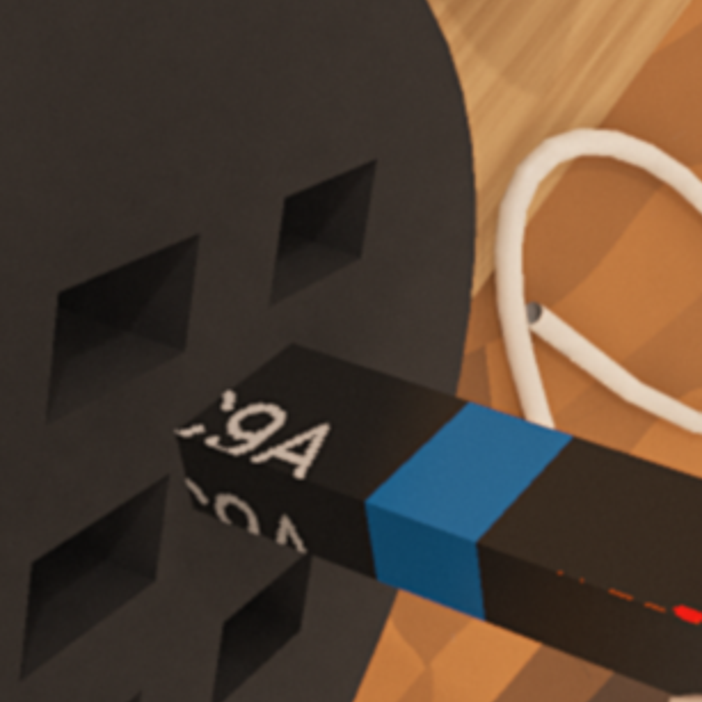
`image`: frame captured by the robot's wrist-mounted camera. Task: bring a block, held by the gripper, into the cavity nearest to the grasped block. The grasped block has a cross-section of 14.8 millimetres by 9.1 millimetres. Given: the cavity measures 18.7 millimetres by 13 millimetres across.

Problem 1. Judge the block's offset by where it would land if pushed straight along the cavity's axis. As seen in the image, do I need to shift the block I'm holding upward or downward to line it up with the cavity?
upward
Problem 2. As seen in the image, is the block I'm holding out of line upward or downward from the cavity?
downward
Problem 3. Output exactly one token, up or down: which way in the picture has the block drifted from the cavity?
down
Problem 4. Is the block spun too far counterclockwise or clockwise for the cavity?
Counterclockwise
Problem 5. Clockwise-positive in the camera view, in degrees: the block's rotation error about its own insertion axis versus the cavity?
-15°
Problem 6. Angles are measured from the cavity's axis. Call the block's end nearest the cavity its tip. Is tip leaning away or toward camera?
away
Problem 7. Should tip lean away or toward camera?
toward
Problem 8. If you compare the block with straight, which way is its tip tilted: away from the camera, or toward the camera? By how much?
Away from the camera, 11 degrees
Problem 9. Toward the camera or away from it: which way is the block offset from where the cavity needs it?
Away
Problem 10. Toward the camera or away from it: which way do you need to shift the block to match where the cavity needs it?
Toward
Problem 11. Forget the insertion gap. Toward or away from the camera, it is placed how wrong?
Too far away from the camera
